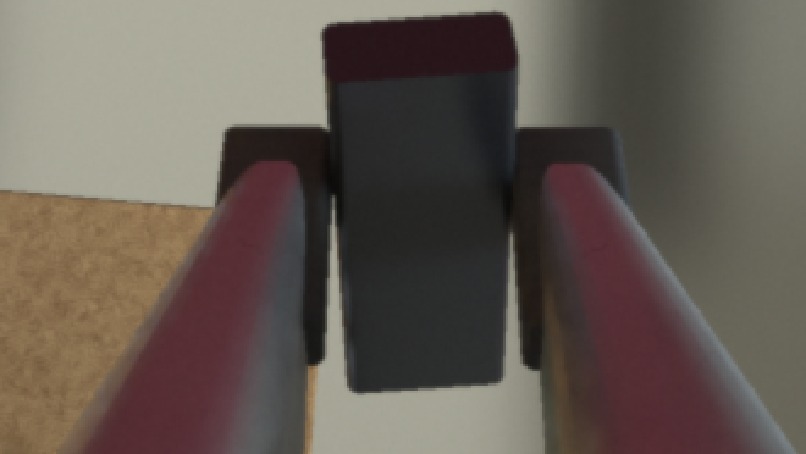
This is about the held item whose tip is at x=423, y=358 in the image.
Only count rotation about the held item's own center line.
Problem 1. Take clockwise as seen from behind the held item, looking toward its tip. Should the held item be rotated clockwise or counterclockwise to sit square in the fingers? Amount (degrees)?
clockwise, 5 deg

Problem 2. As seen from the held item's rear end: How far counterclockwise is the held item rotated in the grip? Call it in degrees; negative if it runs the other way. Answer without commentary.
5

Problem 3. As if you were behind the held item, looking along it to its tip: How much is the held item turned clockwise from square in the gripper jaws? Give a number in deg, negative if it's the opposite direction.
-5

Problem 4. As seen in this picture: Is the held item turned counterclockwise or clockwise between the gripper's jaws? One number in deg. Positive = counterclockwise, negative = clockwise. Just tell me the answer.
5
